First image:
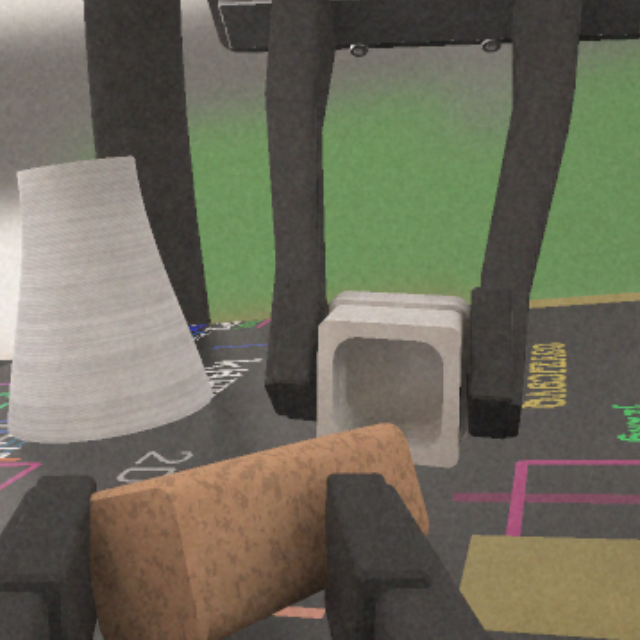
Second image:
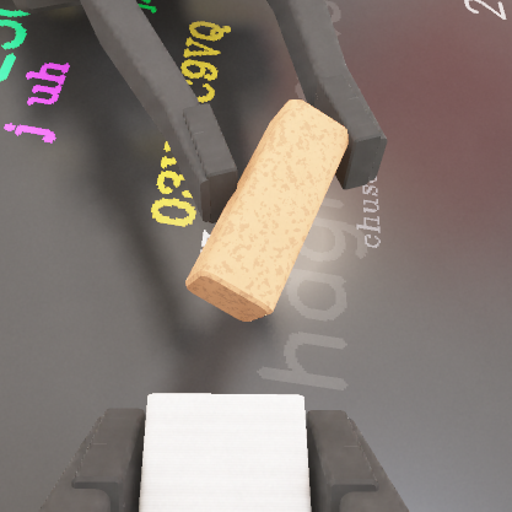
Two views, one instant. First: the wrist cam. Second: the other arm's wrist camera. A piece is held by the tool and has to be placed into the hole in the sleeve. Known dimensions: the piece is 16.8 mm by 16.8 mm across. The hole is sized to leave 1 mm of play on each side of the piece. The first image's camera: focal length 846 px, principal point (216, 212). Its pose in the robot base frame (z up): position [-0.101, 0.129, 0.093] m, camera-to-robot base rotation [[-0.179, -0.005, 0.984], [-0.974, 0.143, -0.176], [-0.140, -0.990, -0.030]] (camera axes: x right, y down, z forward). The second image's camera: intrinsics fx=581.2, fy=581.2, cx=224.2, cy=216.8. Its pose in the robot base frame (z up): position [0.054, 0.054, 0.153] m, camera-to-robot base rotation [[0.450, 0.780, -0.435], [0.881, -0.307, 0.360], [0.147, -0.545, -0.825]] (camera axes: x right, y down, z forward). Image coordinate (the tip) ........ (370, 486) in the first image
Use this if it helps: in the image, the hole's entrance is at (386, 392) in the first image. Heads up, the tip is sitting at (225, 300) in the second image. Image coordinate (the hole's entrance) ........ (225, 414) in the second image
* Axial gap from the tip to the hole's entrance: 24.4 mm
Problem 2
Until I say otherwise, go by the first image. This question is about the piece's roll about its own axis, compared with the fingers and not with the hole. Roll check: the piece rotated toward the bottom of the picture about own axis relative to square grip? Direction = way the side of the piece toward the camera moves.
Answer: No
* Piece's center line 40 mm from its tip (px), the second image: (299, 149)
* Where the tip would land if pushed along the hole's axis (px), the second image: (224, 424)
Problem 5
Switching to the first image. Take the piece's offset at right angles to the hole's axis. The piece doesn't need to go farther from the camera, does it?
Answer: No, it doesn't.
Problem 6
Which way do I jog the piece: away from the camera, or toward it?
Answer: toward
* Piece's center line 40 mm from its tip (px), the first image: (179, 554)
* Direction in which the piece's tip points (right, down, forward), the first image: [0.66, 0.06, 0.75]
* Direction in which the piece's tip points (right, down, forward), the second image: [-0.43, 0.81, -0.40]
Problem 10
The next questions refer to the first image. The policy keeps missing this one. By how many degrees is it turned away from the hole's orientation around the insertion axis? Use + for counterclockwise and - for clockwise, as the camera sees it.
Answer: 21°
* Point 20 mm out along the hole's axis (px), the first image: (373, 427)
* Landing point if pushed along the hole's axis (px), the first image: (387, 435)
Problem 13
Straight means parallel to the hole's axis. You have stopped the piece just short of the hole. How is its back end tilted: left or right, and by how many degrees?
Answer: Left, 25°
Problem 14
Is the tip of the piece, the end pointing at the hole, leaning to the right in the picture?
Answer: Yes
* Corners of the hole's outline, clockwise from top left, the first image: (333, 335), (444, 342), (441, 451), (331, 440)
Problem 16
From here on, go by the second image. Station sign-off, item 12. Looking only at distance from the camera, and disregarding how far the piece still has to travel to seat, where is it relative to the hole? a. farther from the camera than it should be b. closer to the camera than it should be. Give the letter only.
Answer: a
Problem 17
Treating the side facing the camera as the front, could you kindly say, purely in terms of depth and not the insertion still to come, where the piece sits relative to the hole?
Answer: Behind it
